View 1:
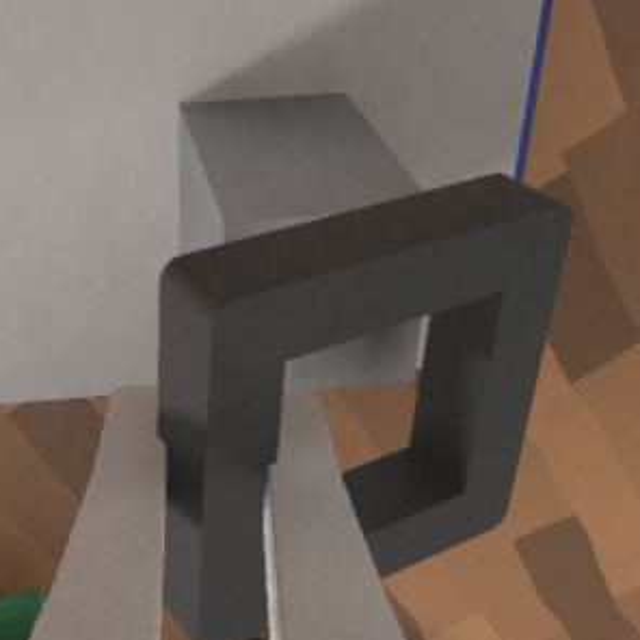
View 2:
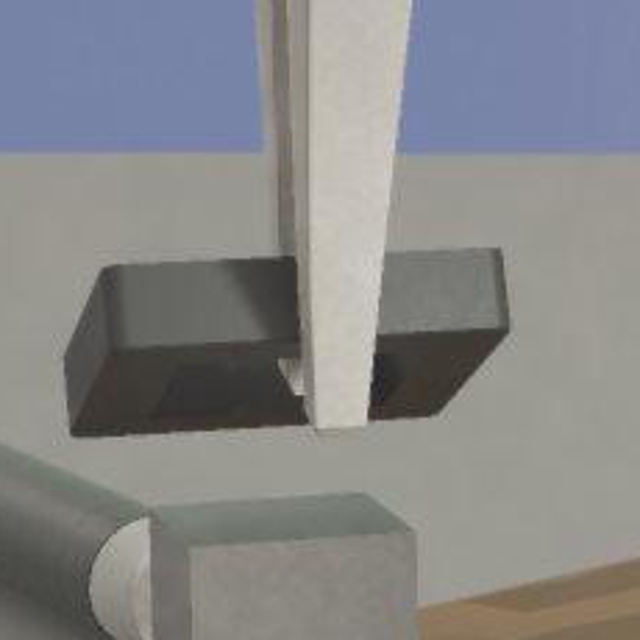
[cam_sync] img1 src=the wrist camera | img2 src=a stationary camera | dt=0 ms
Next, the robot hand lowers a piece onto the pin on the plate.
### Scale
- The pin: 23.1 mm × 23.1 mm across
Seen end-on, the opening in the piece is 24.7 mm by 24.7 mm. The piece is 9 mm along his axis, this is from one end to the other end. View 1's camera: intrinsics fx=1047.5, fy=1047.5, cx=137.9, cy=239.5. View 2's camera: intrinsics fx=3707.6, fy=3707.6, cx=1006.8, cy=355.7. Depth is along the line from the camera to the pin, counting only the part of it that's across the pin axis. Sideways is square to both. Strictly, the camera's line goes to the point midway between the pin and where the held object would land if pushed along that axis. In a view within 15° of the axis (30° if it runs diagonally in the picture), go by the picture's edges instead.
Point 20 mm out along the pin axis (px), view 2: (276, 328)
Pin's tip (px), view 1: (324, 306)

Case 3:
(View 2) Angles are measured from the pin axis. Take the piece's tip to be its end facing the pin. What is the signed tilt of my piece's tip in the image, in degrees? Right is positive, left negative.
4°

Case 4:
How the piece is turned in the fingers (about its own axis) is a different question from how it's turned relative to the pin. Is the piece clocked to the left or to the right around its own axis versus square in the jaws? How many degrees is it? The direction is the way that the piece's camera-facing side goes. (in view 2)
0°
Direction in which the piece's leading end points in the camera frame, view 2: [0.13, 0.97, -0.20]

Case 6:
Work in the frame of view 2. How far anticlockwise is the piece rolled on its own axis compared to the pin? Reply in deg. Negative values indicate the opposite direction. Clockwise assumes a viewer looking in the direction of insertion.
-2
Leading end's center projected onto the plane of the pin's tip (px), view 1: (294, 309)
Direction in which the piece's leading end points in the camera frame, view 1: [-0.47, -0.42, 0.78]

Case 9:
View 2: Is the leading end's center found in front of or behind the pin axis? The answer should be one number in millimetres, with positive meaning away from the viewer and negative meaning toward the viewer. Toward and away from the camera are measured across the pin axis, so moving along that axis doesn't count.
-3.3
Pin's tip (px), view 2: (280, 518)
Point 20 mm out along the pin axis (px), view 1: (378, 417)
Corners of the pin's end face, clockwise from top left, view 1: (224, 222), (435, 207), (414, 380), (221, 397)

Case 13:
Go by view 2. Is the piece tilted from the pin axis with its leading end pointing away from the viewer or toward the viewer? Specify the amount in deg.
Toward, 22°
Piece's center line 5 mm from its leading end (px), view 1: (360, 414)
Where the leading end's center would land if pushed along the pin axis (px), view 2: (288, 524)
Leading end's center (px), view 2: (285, 386)
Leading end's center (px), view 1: (328, 386)
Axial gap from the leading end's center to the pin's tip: 14.5 mm
